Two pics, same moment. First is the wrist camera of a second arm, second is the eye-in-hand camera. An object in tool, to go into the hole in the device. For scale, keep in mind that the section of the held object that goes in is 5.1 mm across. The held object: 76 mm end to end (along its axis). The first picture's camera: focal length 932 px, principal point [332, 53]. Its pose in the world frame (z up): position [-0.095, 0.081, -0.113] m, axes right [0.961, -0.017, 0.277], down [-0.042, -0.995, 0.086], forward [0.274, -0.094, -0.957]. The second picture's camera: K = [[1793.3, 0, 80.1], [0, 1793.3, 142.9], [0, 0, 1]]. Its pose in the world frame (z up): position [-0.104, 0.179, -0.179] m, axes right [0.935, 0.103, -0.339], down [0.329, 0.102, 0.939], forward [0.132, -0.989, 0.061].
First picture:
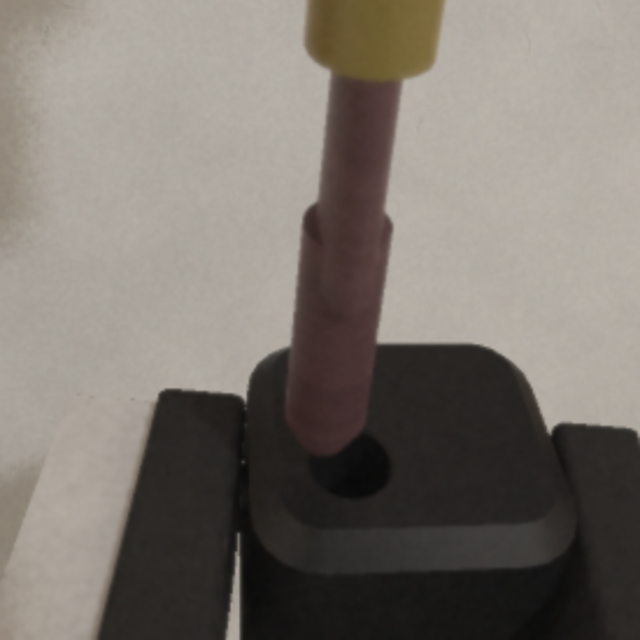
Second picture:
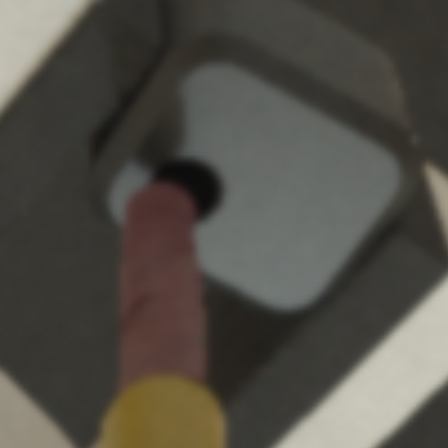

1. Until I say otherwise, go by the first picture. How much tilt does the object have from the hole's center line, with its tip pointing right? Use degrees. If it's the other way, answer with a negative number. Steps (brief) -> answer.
Tip at [322, 437]
20 mm back along its center line: [353, 180]
If it were straight, that would be at [352, 180]
The difference has a component of 0.2 px right
At about 18.3 px/mm, that's 0.2 / 18.3 = 0.0 mm
Its tail end leans asin(0.0 / 20) = 0° that way
=> 0

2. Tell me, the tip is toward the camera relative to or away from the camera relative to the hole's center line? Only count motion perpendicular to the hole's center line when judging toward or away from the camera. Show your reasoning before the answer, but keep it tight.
The first picture: tip at [322, 437], hole at [350, 460]
The second picture: tip at [158, 199], hole at [185, 191]
Let g be the gap along the axis, d the offset away from the first picture's camera, and s the offset to the right in the first picture
s ≈ -2.0 mm
In the first picture it looks 1.0 mm out along the axis: 0.64 g + 0.77 d + 0.02 s = 1.0
In the second picture it looks 0.5 mm out along the axis: 0.47 g - 0.61 d + 0.63 s = 0.5
Solving: g = 2.6 mm, d = -0.8 mm
=> Toward
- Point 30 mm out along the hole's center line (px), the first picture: [406, 58]
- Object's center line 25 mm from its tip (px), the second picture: [161, 397]
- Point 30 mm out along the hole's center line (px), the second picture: [195, 430]
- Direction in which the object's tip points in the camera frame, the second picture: [0.03, -0.45, 0.89]
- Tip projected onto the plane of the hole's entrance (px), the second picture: [158, 183]
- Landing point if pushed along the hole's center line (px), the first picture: [318, 466]

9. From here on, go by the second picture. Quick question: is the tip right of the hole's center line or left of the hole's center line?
Left

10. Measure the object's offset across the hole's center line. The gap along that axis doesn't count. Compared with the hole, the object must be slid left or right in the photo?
Right
